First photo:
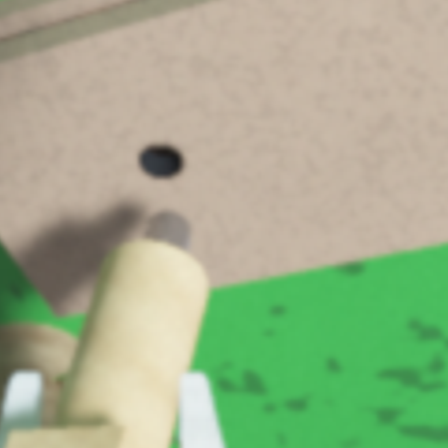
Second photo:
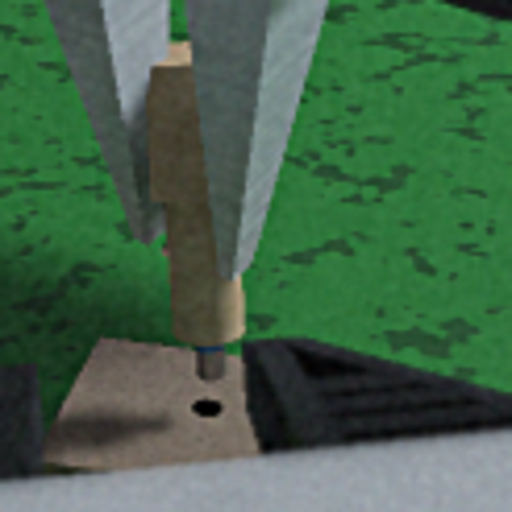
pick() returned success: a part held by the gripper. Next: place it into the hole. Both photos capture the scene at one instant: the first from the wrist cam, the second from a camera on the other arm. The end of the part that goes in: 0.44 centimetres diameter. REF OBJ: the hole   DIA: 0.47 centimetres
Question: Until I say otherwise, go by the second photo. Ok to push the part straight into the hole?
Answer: Not yet. Tilt the part's tail end 5° to the right and 5° toward the viewer, pivoting on its leading end. Shift the part 2.0 mm away from the viewer. Then guide it straight in.
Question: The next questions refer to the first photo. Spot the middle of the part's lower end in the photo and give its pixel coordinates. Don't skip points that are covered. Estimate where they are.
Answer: [170, 227]
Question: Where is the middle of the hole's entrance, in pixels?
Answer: [161, 161]
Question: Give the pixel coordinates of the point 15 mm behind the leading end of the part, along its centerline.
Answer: [135, 346]
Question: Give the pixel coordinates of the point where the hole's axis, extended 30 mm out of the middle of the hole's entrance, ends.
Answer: [131, 415]
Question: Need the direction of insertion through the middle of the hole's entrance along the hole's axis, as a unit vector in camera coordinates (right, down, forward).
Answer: [0.09, -0.84, 0.54]
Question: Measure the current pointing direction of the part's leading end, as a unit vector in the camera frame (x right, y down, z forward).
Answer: [0.22, -0.81, 0.55]
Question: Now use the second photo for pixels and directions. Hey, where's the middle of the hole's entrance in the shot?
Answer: [207, 408]
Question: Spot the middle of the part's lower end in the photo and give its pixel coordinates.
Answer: [211, 374]
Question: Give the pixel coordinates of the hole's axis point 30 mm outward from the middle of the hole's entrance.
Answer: [214, 225]
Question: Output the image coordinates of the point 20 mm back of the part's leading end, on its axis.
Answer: [203, 245]
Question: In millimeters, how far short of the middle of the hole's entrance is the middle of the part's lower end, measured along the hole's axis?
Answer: 7.2 mm
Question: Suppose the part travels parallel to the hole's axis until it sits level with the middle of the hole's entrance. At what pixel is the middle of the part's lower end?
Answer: [210, 415]
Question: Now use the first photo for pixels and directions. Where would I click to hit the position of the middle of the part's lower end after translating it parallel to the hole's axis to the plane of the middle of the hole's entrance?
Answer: [176, 173]
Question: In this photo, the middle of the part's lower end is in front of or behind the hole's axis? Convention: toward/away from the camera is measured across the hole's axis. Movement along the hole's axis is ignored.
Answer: Behind
